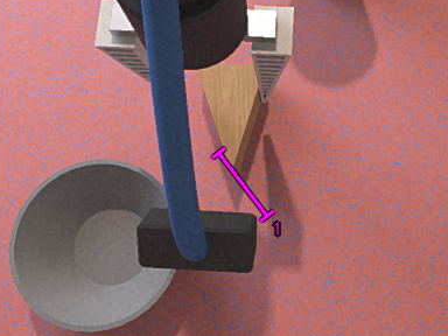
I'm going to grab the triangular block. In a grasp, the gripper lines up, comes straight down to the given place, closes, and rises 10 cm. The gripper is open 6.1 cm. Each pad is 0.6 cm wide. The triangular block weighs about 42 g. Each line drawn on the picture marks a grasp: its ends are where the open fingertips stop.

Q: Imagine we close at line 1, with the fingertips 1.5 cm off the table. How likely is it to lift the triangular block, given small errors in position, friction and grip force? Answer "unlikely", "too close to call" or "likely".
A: unlikely
